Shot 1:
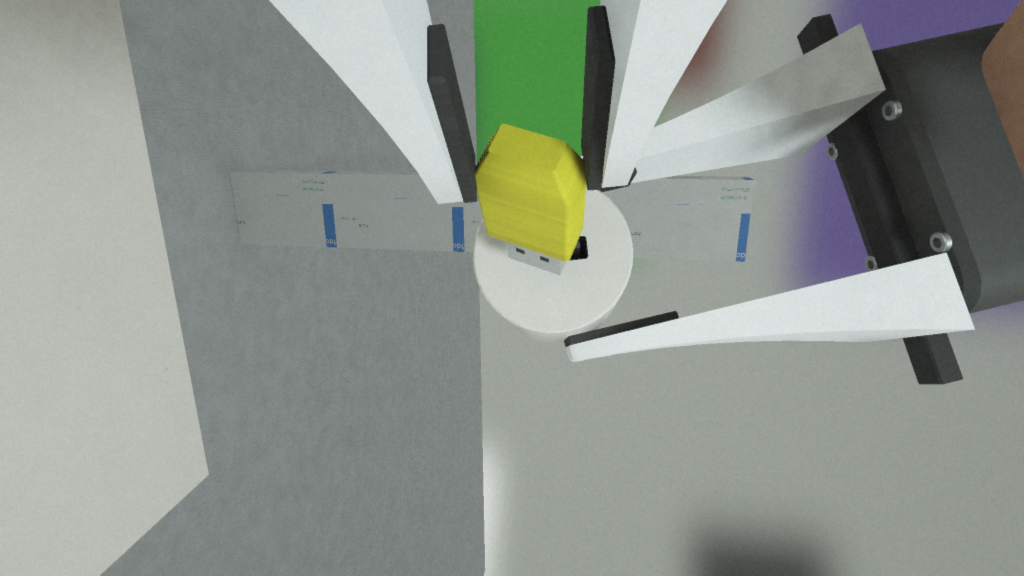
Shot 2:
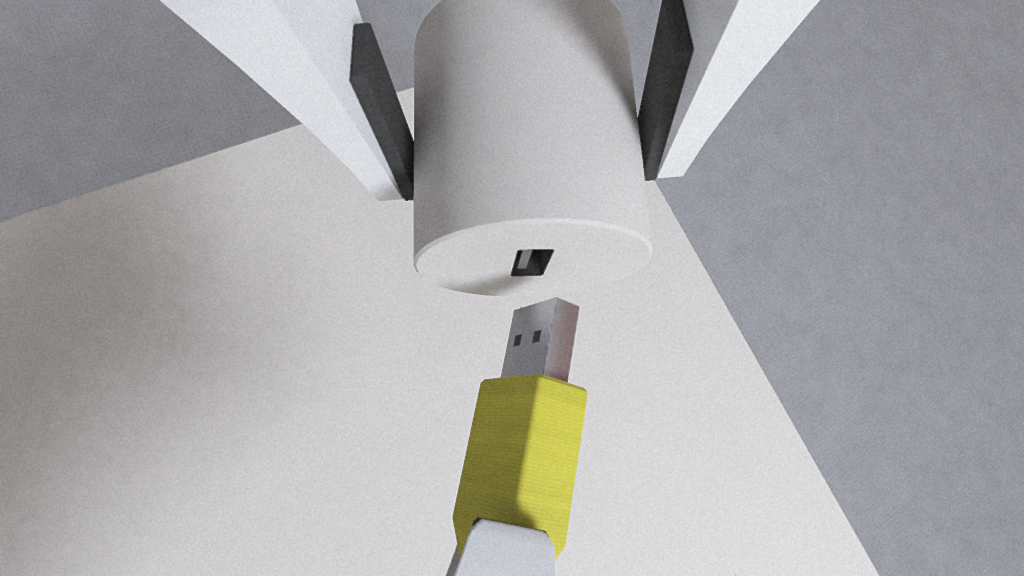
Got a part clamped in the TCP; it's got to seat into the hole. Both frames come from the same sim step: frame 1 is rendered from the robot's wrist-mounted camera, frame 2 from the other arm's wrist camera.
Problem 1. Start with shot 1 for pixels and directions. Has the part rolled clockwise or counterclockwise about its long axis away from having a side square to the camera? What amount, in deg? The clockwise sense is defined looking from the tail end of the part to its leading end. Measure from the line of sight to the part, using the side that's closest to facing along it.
27° clockwise

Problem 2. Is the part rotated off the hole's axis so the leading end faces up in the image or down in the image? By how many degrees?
14° down

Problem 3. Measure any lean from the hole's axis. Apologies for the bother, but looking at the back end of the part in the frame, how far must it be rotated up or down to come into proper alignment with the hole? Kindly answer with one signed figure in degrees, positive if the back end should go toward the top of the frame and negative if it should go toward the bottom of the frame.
-14°

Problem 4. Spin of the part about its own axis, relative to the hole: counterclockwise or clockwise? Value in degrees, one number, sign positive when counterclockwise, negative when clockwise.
-27

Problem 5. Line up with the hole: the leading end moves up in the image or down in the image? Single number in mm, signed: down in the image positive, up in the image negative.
-3

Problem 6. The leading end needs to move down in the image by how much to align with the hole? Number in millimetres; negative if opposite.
-3

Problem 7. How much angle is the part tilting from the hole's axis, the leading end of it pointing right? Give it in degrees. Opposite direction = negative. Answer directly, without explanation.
-1

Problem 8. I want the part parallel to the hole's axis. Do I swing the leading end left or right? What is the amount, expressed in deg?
1° right

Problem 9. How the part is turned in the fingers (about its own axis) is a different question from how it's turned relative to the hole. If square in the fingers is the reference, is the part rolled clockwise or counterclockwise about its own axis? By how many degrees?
27° clockwise

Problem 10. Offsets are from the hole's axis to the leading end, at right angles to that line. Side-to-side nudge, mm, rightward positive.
4 mm
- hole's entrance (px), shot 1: (558, 250)
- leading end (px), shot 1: (537, 258)
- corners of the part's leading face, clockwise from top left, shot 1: (515, 240), (568, 258), (560, 276), (507, 257)
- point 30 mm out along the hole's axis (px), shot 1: (554, 210)
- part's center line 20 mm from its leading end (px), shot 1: (533, 209)
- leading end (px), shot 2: (545, 307)
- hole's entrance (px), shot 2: (531, 263)
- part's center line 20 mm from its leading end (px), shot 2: (521, 438)
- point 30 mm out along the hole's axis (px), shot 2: (542, 475)
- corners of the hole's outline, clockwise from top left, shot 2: (517, 249), (555, 248), (542, 275), (509, 276)
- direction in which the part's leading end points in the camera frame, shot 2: [0.19, -0.93, 0.32]
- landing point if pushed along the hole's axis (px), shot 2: (543, 272)
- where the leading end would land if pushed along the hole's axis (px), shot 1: (539, 263)

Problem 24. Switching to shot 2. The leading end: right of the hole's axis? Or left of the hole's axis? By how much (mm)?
2 mm right
